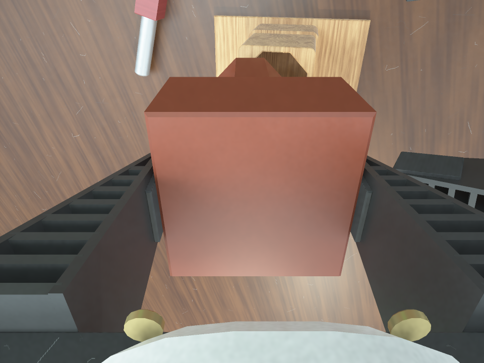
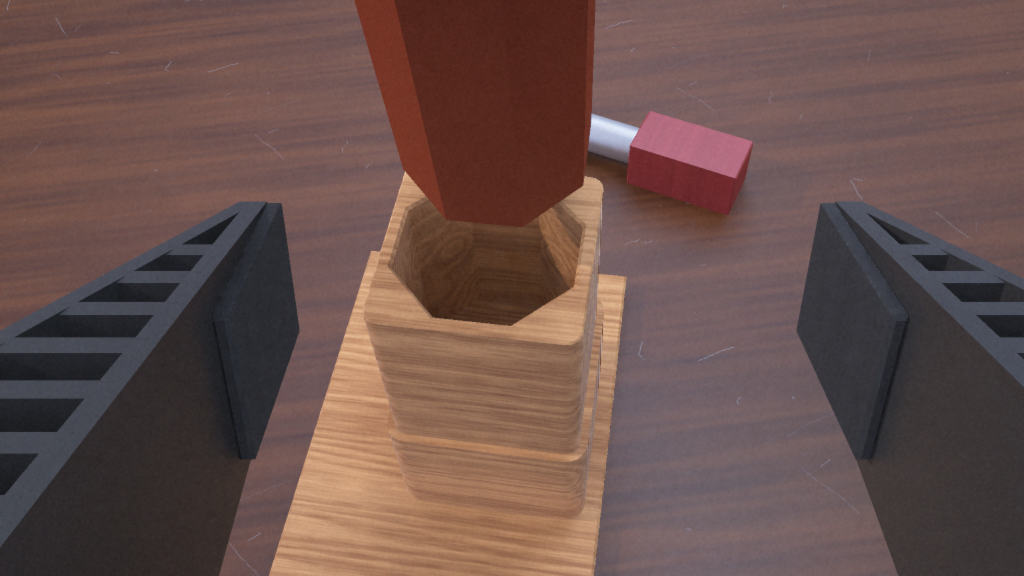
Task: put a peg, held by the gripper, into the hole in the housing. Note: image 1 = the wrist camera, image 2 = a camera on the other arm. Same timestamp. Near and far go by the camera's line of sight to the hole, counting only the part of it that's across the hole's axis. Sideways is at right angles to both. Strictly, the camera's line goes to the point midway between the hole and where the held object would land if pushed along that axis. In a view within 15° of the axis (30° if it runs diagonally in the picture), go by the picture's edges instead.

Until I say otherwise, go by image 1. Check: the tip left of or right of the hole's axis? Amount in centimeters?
Left, 1.22 cm
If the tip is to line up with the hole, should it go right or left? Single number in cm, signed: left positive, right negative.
-1.22
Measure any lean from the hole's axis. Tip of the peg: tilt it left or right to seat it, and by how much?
Right by 9°
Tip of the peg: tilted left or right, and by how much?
Left by 9°
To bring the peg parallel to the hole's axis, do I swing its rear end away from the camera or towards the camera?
Away
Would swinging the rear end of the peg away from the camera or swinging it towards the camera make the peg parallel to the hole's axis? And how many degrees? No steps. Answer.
Away, 5°
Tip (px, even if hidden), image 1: (249, 90)
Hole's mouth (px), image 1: (274, 85)
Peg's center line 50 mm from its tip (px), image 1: (251, 121)
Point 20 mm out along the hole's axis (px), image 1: (270, 95)
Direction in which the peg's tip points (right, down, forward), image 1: [0.00, -0.52, 0.85]
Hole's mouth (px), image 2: (488, 245)
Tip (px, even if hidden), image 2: (498, 149)
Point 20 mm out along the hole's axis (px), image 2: (481, 181)
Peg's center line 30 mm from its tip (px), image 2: (486, 55)
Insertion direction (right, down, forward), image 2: [0.04, 0.59, 0.80]
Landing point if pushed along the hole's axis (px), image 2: (502, 201)
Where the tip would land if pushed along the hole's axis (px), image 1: (253, 82)
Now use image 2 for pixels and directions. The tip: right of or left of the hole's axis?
Right
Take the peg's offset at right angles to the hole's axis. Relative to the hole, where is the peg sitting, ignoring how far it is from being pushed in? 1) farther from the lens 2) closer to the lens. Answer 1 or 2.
1
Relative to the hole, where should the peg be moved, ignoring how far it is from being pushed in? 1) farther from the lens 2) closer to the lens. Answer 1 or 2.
2
